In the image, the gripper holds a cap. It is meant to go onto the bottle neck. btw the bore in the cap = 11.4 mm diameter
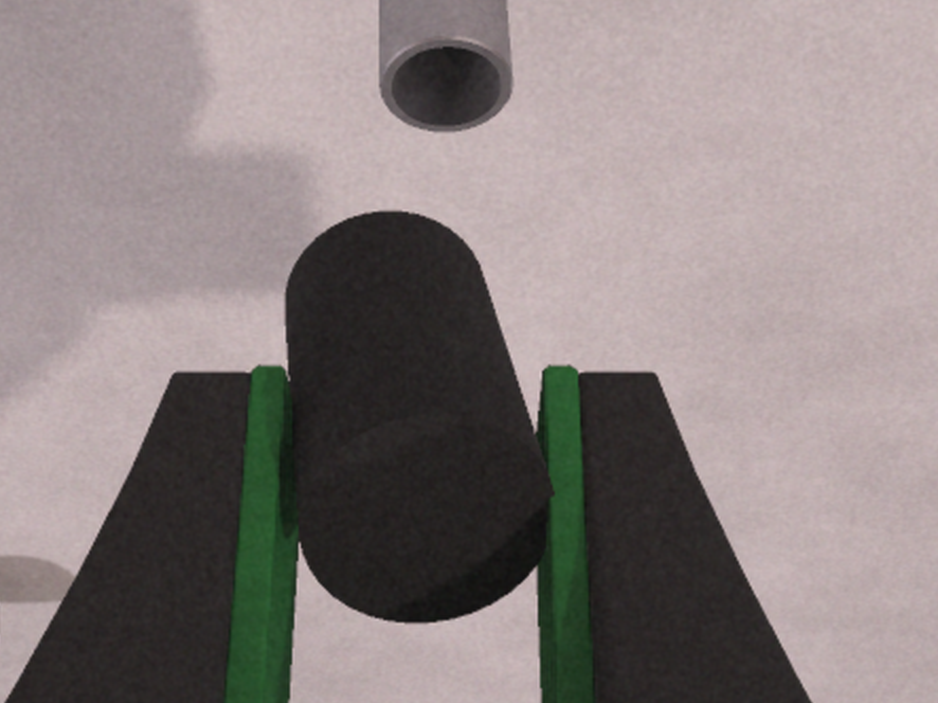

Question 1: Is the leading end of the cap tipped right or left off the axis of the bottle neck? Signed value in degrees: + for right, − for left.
-6
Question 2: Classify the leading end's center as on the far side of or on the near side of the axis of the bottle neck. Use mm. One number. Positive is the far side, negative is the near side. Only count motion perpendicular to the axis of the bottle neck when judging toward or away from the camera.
1
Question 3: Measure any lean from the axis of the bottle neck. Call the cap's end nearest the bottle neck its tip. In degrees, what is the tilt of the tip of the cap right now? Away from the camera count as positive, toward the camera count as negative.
+25°
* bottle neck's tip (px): [446, 87]
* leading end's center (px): [385, 301]
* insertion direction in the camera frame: [-0.03, -0.82, 0.57]
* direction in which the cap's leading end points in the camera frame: [-0.13, -0.50, 0.86]
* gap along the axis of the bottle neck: 21 mm
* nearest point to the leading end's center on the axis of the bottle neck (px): [455, 294]
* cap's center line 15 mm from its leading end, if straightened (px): [387, 479]
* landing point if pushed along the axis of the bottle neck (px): [383, 94]
